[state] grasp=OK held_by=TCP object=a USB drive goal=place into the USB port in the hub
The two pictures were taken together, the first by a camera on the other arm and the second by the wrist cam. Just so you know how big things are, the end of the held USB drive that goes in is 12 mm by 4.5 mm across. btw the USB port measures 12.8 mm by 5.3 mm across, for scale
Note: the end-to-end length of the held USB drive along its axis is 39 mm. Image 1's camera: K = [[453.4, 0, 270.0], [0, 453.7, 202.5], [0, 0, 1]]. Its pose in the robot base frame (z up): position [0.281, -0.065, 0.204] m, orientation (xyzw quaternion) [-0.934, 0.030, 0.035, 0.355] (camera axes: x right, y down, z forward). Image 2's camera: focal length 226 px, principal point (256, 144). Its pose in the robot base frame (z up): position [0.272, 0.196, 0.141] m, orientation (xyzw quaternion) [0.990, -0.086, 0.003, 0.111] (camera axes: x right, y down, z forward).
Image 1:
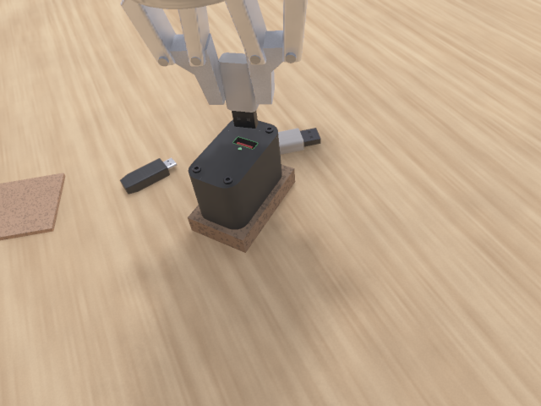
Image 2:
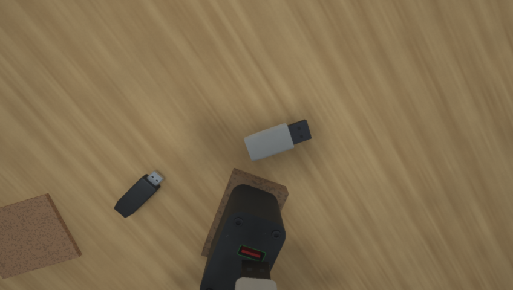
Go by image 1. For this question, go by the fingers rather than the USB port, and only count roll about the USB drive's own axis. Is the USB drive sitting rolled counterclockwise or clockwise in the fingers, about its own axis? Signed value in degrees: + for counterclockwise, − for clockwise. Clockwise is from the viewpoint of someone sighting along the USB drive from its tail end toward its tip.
-7
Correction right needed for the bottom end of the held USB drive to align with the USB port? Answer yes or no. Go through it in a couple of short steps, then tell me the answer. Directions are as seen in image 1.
Tip at (246, 125), USB port at (245, 142)
Gap along the axis ≈ 10.2 mm
Pushed straight in, it lands at (248, 140)
Its miss has a component of 3.7 px right
Scale that way ≈ 1.86 px/mm
Offset = 3.7 / 1.86 = 2.0 mm
Answer: No
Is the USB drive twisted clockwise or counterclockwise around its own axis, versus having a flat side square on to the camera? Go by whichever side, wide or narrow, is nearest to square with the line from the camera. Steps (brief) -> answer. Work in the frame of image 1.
Across its tip, its midline runs from (235, 124) to (257, 126)
Square to the camera, that would run from (234, 127) to (257, 123)
So it's rolled about 23° clockwise
Answer: Clockwise
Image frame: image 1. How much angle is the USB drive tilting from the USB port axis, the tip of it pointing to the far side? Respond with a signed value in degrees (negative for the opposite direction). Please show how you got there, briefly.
If it were straight, the USB drive would be seen about 52° from end-on
It's seen about 52° from end-on
Its tail end leans 52 - 52 = 0°
Answer: 0
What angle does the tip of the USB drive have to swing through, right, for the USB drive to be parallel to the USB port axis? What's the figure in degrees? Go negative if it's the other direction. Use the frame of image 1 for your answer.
0
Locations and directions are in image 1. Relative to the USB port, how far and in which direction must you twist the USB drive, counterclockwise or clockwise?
Twist it 14° clockwise.
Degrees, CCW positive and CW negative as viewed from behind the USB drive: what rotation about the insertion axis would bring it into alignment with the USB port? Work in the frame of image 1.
-14°
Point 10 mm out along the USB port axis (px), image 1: (242, 128)
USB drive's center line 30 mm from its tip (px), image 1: (238, 75)
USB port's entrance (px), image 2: (251, 253)
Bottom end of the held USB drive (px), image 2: (254, 264)
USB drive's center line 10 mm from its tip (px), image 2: (255, 283)
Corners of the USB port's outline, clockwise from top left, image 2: (241, 244), (265, 252), (261, 261), (237, 253)
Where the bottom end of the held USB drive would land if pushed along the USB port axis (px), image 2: (254, 249)
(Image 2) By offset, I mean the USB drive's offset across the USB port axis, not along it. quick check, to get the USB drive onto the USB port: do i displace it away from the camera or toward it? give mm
away from the camera, 2.3 mm
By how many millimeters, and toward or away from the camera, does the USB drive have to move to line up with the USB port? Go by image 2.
2.3 mm away from the camera.
